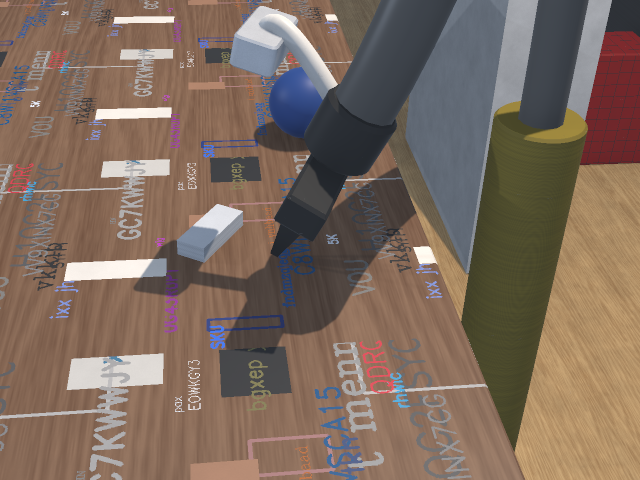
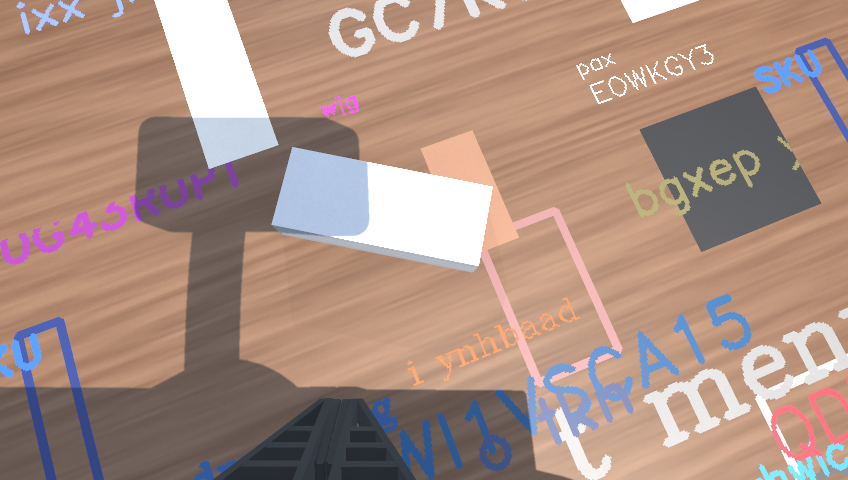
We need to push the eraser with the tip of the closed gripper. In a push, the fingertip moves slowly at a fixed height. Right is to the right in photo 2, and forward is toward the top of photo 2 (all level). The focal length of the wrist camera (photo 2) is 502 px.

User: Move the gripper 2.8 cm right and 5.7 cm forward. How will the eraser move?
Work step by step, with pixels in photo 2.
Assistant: The push goes from (341, 408) to (440, 209).
In photo 2, it goes mostly up.
The center of mass is at (384, 211).
The push's line passes right of the center of mass.
Pushing up, right of the center of mass, turns it counterclockwise.
Answer: It slides, and turns counterclockwise by about 30° (seen from above).

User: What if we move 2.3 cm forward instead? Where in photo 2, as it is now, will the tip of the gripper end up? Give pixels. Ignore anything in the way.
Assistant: (344, 325)

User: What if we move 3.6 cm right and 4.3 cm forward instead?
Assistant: (469, 256)
